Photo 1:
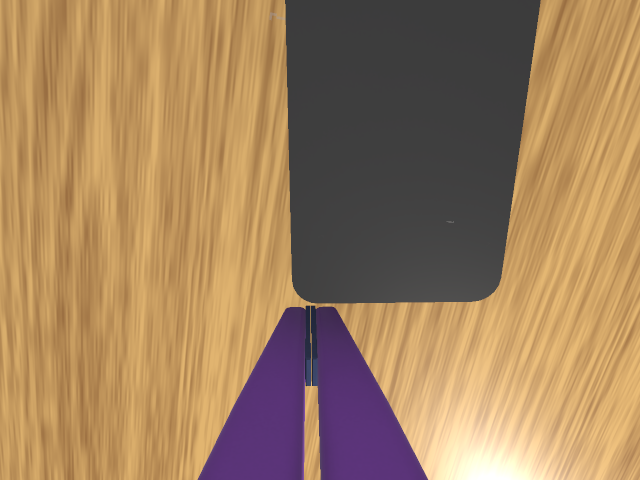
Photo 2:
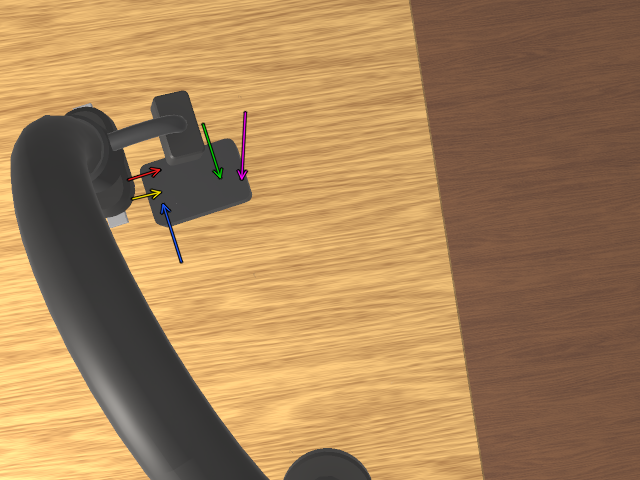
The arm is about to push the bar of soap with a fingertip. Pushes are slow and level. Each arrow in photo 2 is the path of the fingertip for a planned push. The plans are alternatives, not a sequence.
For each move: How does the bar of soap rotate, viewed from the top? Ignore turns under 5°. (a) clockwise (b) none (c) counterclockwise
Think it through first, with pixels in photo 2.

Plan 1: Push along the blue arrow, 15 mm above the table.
Center of mass: [196, 183]
Path: [181, 261] to [163, 204]
Looking along the push, its line passes 36 mm left of the center of mass.
Pushing on the left turns it clockwise.
Answer: a

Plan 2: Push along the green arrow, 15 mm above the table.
Center of mass: [196, 183]
Path: [203, 124] to [220, 177]
Looking along the push, its line passes 23 mm left of the center of mass.
Pushing on the left turns it clockwise.
Answer: a

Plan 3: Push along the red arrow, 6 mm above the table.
Center of mass: [196, 183]
Path: [128, 179] to [159, 169]
Looking along the push, its line passes 25 mm left of the center of mass.
Pushing on the left turns it clockwise.
Answer: a
